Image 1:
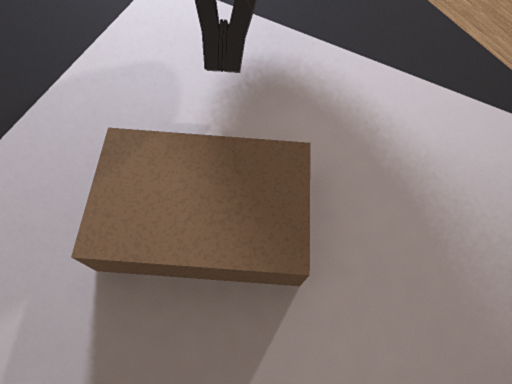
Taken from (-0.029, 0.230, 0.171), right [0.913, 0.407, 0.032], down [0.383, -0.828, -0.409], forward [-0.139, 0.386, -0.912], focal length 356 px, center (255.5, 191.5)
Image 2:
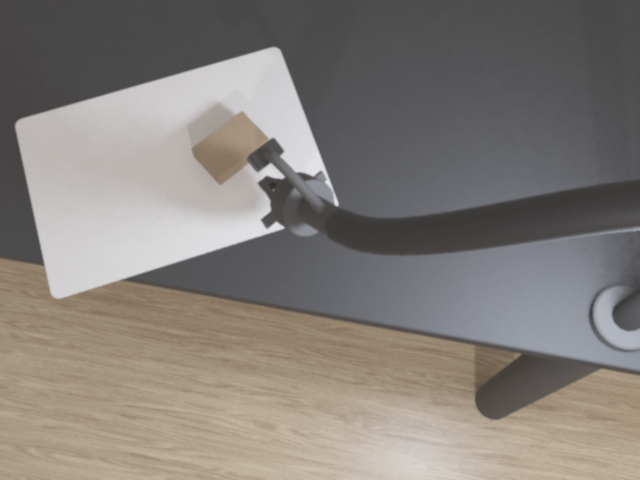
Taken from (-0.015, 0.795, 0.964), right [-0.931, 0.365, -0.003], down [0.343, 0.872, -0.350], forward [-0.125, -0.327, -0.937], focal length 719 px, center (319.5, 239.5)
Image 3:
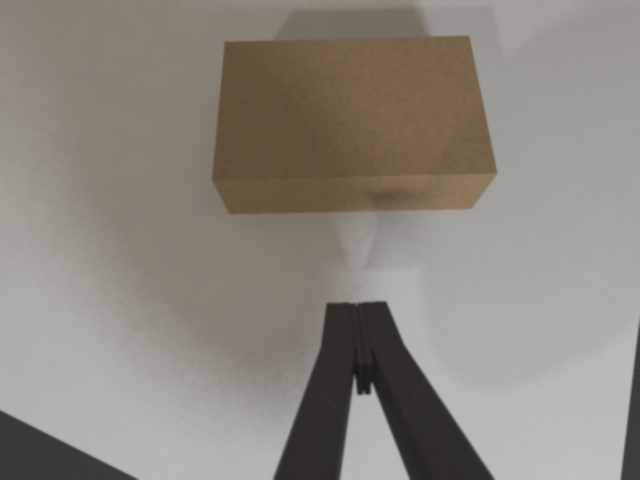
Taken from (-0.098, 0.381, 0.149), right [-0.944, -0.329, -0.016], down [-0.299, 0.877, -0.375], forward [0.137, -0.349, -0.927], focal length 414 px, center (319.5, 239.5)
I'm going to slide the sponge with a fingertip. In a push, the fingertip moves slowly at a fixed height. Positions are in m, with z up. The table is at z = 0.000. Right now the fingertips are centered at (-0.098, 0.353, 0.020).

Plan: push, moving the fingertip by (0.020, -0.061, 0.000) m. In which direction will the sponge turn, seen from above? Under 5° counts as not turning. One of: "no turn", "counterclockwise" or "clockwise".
no turn
